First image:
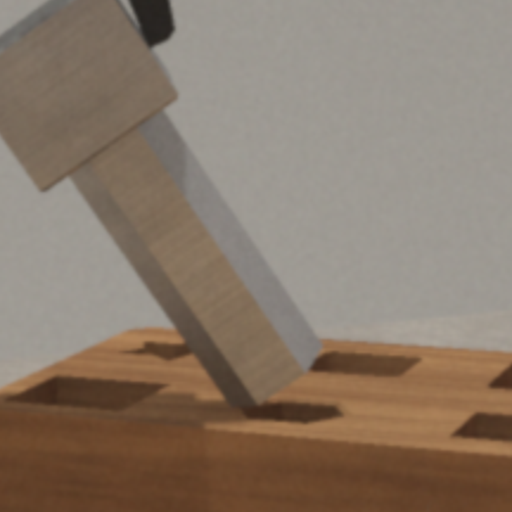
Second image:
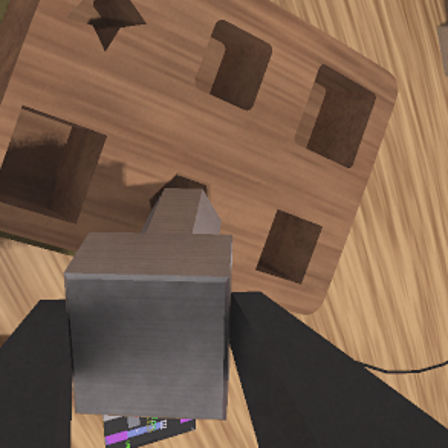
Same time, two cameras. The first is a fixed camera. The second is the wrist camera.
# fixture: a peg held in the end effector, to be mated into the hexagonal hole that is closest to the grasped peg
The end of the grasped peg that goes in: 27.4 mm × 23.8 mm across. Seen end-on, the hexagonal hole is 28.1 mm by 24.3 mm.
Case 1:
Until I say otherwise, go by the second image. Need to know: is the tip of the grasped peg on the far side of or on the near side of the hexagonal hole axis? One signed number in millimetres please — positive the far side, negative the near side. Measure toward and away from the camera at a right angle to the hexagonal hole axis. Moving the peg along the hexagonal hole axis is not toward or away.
-3.3
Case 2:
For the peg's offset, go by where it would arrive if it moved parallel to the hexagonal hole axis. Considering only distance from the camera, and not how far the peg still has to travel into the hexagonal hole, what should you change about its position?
Move it farther from the camera
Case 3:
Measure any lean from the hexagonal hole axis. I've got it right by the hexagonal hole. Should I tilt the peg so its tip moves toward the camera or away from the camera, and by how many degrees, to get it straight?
Tip toward the camera, 30°
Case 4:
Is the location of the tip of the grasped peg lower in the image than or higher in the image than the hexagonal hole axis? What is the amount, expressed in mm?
3.0 mm lower
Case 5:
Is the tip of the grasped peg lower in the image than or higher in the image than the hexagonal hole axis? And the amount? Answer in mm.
3.0 mm lower
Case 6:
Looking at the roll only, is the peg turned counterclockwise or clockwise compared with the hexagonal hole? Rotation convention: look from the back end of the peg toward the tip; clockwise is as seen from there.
Counterclockwise
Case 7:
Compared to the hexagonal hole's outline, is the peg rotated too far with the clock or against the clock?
against
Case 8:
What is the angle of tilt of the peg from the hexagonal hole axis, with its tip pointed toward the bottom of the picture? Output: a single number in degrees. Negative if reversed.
-18
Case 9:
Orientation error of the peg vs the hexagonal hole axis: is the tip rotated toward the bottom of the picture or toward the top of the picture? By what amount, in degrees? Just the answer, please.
18 degrees up
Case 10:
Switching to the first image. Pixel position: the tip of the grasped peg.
[277, 376]
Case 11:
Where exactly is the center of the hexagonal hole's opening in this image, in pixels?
[293, 409]
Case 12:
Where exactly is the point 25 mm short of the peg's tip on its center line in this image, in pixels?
[220, 295]
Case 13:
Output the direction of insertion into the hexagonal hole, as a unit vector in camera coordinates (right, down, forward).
[0.01, 0.96, 0.29]
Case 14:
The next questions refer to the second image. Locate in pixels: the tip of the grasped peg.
[183, 219]
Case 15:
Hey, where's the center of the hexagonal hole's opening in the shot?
[182, 210]
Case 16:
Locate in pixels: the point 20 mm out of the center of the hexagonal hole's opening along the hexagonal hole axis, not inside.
[209, 221]
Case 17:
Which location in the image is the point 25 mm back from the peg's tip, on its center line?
[177, 242]
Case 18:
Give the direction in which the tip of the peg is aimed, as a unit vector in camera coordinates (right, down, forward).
[0.08, -0.38, 0.92]
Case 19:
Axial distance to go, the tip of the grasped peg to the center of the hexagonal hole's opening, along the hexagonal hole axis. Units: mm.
8.7 mm
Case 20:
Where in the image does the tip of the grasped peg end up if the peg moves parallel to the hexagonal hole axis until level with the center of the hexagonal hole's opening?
[172, 215]
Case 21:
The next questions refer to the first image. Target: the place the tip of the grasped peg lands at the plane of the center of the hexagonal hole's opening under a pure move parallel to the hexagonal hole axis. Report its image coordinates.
[276, 411]
